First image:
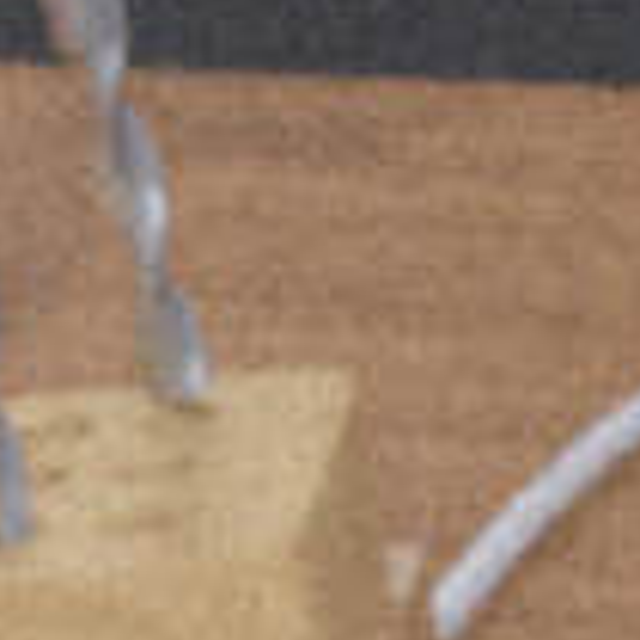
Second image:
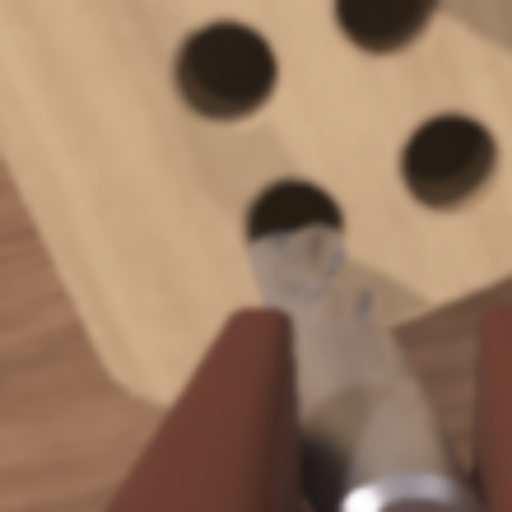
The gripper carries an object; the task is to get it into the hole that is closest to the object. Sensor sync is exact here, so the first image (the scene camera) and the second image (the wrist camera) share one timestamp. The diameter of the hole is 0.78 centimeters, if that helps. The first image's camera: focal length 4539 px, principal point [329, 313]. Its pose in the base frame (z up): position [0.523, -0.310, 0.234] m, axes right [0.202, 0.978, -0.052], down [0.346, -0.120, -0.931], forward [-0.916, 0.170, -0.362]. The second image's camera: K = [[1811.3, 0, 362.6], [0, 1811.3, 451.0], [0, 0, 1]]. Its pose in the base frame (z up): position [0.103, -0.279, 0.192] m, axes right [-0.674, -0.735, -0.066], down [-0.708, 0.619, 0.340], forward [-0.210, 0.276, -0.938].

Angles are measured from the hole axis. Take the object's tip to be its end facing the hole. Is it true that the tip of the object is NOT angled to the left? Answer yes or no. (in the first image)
yes
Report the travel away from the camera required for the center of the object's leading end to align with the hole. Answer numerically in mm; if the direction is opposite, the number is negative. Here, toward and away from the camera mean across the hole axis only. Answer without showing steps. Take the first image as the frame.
-1.1
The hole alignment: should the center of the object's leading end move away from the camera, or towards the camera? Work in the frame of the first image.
towards
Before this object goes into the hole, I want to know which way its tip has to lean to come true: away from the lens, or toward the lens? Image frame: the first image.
Away from the lens
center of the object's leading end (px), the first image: [180, 390]
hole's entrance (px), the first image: [176, 415]
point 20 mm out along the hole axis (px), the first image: [142, 235]
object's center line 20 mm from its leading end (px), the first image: [135, 211]
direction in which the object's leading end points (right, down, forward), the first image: [0.22, 0.92, 0.31]
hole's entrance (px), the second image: [296, 231]
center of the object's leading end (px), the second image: [297, 254]
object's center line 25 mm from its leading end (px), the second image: [324, 327]
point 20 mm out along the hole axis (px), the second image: [298, 284]
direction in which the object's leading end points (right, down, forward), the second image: [-0.11, -0.29, 0.95]
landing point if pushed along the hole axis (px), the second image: [296, 248]
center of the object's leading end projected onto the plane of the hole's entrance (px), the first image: [183, 410]
